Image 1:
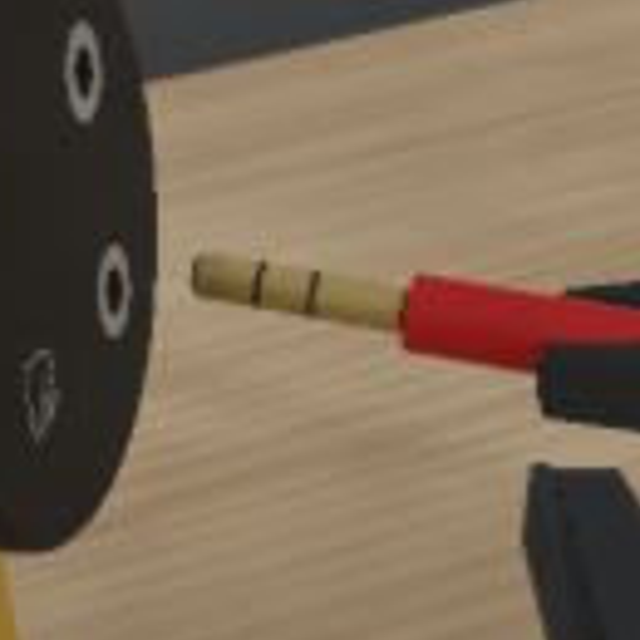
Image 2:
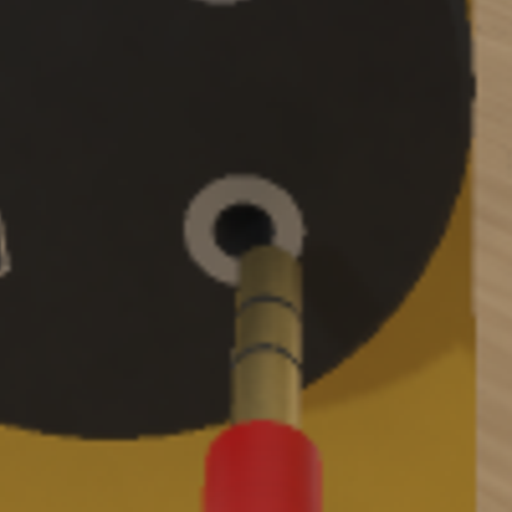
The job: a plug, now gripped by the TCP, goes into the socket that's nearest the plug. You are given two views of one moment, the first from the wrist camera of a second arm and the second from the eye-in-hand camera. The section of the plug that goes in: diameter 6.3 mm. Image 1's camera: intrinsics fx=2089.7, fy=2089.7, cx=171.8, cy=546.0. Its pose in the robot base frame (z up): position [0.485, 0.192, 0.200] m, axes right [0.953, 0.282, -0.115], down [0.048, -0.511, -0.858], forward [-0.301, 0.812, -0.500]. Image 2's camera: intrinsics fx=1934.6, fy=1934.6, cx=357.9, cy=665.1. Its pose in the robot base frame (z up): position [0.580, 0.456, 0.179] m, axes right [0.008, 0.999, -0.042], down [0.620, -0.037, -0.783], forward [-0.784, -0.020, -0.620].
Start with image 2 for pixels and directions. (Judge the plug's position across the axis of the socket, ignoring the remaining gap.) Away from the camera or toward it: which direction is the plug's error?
Toward the camera.
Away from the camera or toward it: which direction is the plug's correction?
Away from the camera.
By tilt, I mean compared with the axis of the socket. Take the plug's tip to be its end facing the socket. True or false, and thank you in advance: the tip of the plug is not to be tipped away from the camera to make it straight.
False
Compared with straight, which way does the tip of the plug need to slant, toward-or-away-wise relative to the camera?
Away from the camera
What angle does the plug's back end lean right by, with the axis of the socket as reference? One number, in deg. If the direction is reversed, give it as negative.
1.4
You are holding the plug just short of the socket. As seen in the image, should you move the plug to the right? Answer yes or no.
No
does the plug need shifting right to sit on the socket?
no
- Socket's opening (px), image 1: (114, 291)
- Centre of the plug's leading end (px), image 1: (194, 273)
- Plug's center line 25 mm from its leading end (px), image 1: (373, 305)
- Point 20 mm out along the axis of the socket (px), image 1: (254, 292)
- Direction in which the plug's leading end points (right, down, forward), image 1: [-0.96, -0.20, 0.21]
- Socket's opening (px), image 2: (244, 231)
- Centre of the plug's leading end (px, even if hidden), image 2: (269, 265)
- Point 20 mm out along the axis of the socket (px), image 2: (236, 321)
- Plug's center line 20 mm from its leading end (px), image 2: (265, 393)
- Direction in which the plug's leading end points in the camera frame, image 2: [-0.01, -0.75, 0.66]
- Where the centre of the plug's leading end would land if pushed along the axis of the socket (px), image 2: (271, 218)
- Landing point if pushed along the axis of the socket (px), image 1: (119, 273)
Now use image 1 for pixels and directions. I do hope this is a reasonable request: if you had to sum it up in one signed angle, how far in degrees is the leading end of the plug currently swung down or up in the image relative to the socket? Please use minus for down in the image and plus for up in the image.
+9.2°
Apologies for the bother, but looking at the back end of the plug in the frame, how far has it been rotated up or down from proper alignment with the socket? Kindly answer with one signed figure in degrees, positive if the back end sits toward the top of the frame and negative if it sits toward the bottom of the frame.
-9.2°
